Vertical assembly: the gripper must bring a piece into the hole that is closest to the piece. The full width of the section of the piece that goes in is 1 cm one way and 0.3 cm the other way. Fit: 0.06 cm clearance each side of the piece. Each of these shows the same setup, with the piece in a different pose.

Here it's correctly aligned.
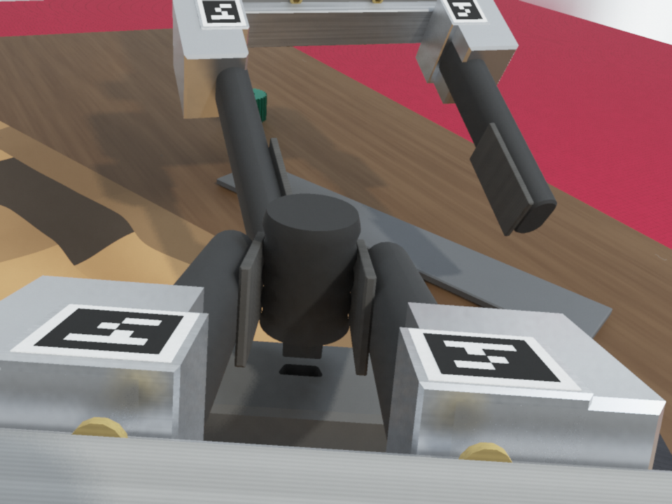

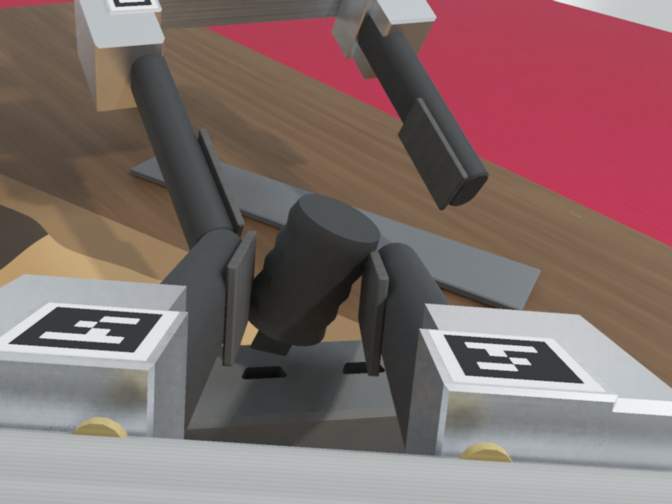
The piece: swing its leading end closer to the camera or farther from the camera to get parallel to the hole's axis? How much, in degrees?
2° farther

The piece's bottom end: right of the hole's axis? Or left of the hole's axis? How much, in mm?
0.6 mm right

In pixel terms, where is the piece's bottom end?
(267, 348)

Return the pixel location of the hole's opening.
(263, 372)

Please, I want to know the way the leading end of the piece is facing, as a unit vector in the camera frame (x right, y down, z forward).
[-0.44, 0.78, 0.44]

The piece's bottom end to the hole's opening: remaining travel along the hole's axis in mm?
4.7 mm

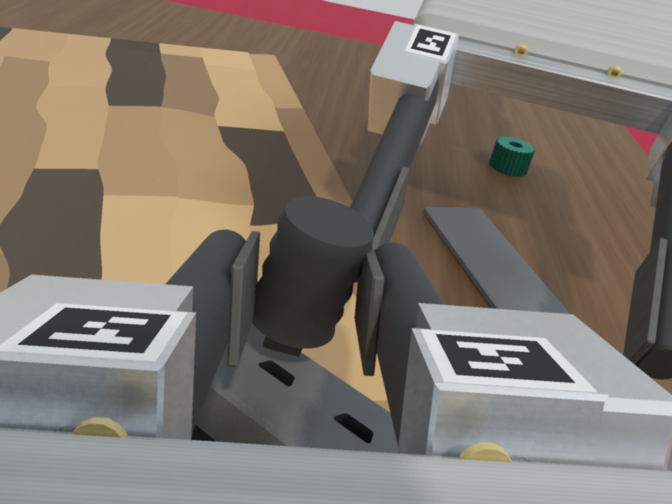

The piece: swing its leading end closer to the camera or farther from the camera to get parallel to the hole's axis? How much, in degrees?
3° closer

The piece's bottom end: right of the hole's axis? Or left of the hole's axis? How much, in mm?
0.2 mm left

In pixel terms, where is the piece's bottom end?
(281, 348)

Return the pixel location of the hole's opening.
(277, 372)

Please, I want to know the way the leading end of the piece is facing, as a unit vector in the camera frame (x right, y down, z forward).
[-0.31, 0.77, 0.56]

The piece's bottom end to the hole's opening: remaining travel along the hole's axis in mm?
8.1 mm
